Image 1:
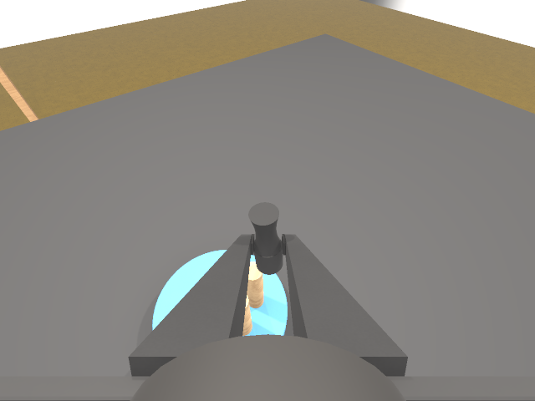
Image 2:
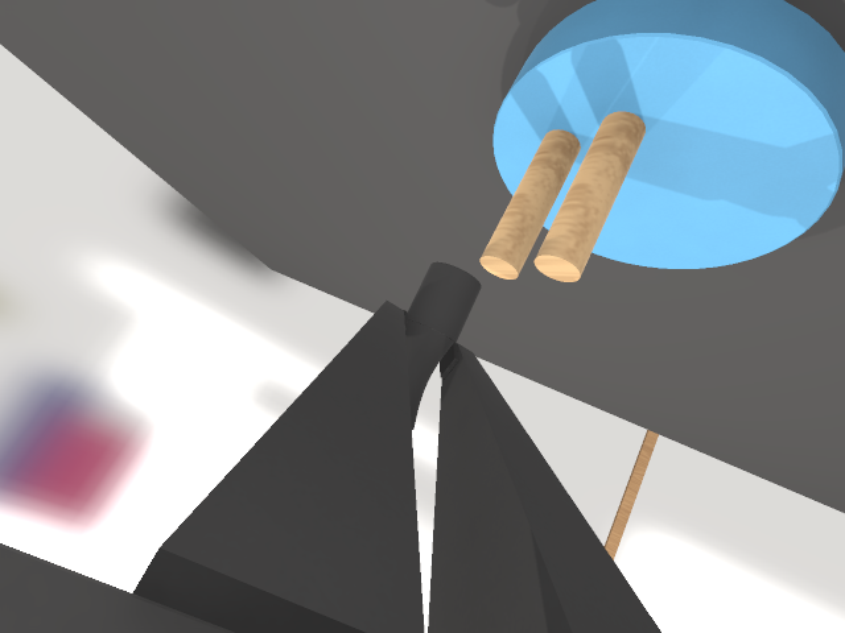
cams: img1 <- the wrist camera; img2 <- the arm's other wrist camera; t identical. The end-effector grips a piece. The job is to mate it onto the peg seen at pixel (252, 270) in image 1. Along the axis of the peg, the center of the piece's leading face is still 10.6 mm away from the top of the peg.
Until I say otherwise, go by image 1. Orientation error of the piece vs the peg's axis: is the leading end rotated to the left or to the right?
right
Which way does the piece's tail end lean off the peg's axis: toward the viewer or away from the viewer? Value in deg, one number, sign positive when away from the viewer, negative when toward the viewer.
4
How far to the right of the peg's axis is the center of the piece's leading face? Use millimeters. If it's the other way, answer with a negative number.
12
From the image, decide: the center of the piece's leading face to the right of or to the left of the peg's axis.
right
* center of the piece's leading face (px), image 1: [269, 262]
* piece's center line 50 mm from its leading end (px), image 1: [263, 214]
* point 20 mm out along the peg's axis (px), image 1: [251, 256]
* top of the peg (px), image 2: [498, 268]
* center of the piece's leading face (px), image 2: [456, 275]
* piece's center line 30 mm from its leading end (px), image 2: [417, 357]
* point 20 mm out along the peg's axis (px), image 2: [473, 317]
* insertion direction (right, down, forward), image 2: [0.46, -0.85, 0.24]
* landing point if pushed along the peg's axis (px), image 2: [469, 249]
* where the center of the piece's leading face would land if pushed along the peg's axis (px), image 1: [269, 269]
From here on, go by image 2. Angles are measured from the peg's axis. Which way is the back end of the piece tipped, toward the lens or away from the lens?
Away from the lens
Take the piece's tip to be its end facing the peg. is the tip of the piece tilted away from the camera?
no
